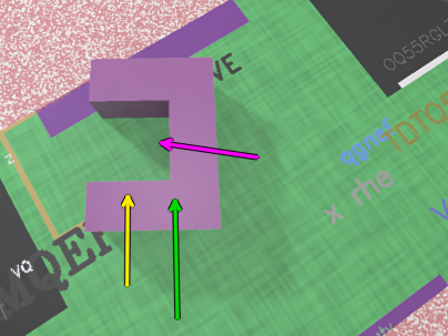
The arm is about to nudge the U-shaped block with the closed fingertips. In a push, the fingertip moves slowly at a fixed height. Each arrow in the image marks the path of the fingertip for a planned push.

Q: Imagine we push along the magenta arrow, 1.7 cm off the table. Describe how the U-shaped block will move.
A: It slides along with almost no turn.
